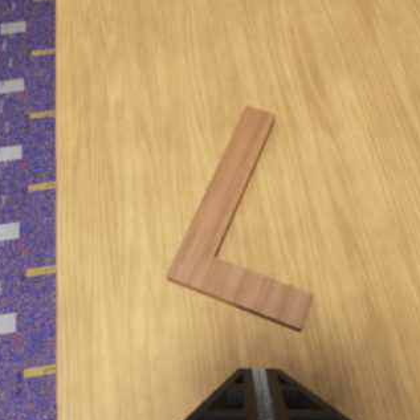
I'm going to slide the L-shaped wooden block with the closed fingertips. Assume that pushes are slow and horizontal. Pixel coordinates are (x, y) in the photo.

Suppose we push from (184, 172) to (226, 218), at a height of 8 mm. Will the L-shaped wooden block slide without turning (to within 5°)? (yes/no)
yes
